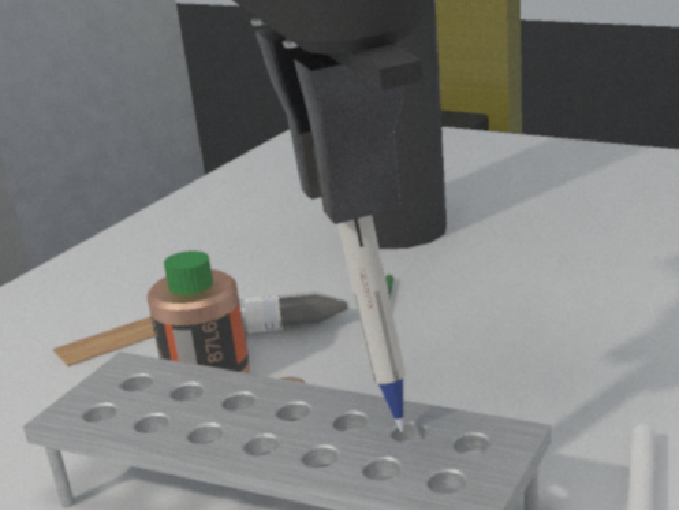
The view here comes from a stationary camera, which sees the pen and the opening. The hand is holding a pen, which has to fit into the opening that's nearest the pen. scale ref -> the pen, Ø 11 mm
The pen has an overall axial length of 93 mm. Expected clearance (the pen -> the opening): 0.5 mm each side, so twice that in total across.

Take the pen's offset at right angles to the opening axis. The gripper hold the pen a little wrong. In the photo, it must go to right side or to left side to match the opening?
Right side

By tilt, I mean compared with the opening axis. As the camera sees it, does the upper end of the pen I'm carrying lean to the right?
No

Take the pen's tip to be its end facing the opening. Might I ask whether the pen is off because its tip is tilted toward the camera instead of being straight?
Yes

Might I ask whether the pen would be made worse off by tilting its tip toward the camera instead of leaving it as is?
Yes

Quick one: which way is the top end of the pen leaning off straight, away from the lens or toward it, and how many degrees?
Away from the lens, 11°
